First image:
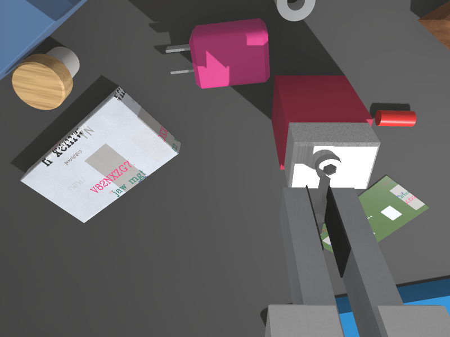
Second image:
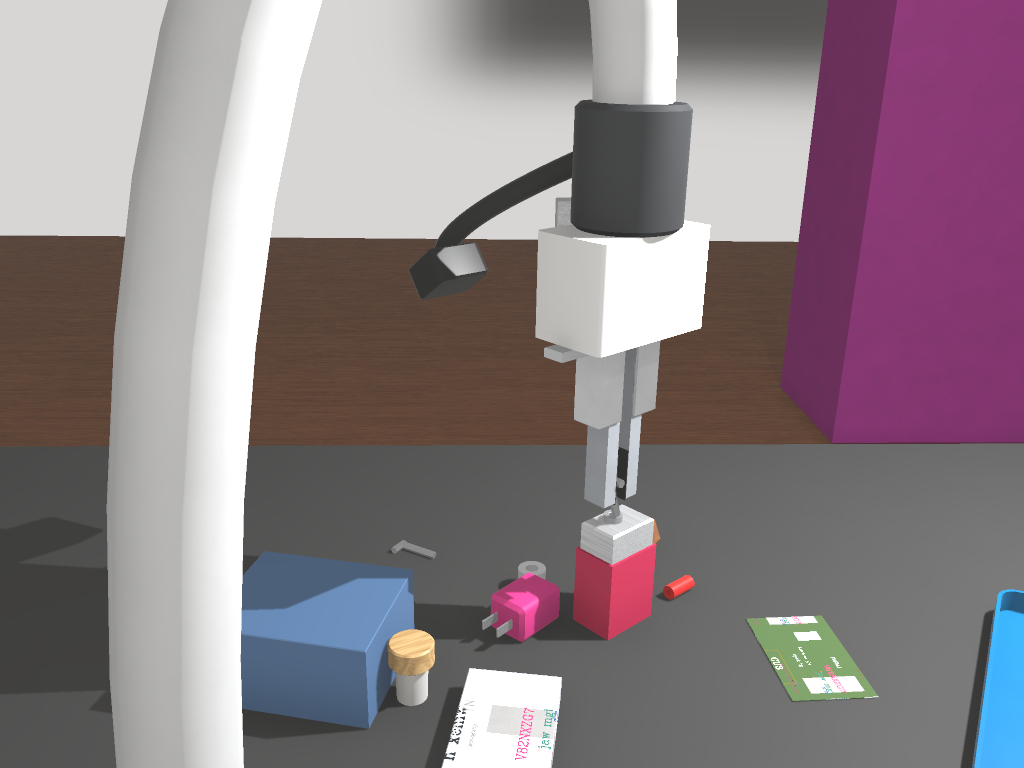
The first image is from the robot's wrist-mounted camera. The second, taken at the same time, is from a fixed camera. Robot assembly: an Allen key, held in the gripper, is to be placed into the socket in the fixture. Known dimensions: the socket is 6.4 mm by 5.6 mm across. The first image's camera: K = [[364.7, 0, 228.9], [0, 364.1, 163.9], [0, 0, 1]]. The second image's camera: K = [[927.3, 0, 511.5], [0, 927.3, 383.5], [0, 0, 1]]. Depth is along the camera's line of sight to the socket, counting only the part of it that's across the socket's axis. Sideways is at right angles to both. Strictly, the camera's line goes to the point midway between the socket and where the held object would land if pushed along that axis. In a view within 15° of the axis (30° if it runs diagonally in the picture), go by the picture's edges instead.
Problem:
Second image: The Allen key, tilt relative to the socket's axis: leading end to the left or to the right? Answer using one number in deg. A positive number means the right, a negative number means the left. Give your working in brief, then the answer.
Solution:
Leading end at (616, 514)
10 mm back along its center line: (614, 503)
If it were straight, that would be at (617, 501)
The difference has a component of 3.0 px to the left
At about 1.55 px/mm, that's 3.0 / 1.55 = 1.9 mm
Its rear end leans asin(1.9 / 10) = 11° that way, so its leading end points to the right
=> 11
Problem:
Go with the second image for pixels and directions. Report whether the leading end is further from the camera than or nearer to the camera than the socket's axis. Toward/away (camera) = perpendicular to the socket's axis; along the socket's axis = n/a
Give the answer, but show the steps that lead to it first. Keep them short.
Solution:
The second image: leading end at (616, 514), socket at (613, 514)
The first image: leading end at (325, 179), socket at (329, 169)
Let g be the gap along the axis, d the offset away from the second image's camera, and s the offset to the right in the second image
s ≈ 2.2 mm
In the second image it looks -0.4 mm out along the axis: 0.89 g + 0.46 d = -0.4
In the first image it looks -3.5 mm across the axis (right is positive): 0.96 d + 0.27 s = -3.5
Solving: g = 1.8 mm, d = -4.3 mm
=> nearer
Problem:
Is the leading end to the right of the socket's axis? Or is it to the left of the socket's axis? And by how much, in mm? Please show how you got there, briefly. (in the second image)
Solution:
Leading end at (616, 514), socket at (613, 514)
Gap along the axis ≈ 1.8 mm
Pushed straight in, it lands at (616, 517)
Its miss has a component of 3.4 px to the right
Scale that way ≈ 1.53 px/mm
Offset = 3.4 / 1.53 = 2.2 mm
=> right, 2.2 mm
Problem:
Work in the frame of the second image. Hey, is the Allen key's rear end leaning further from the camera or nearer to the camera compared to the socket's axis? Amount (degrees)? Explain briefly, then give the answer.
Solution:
If it were straight, the Allen key would be seen about 62° from end-on
It's seen about 49° from end-on
Its rear end leans 62 - 49 = 13° nearer to the camera, so its leading end points further from the camera
=> nearer, 13°
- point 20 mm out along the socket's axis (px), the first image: (339, 197)
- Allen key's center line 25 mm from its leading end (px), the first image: (318, 214)
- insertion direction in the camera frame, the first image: [0.00, -0.59, 0.81]
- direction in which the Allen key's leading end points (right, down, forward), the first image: [0.31, -0.56, 0.77]
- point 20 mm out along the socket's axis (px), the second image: (614, 486)
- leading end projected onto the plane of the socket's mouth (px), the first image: (324, 177)
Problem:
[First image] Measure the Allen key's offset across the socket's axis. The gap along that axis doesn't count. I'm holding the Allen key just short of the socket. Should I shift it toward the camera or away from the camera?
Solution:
I should shift it toward the camera.
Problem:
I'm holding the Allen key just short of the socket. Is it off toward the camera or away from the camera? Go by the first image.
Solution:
It's off away from the camera.
